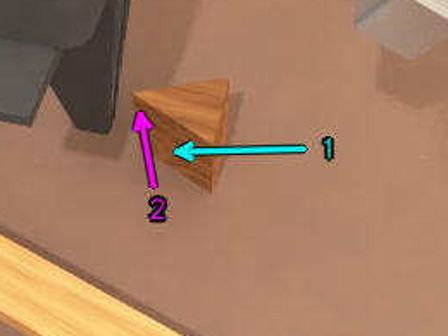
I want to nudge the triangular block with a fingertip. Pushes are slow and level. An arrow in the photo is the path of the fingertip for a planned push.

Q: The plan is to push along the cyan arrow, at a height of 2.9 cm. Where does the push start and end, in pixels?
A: From (304, 148) to (177, 151)

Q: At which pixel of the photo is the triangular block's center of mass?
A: (192, 131)

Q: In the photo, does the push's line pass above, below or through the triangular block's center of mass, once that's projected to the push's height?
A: Below it

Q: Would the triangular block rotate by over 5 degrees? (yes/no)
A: yes
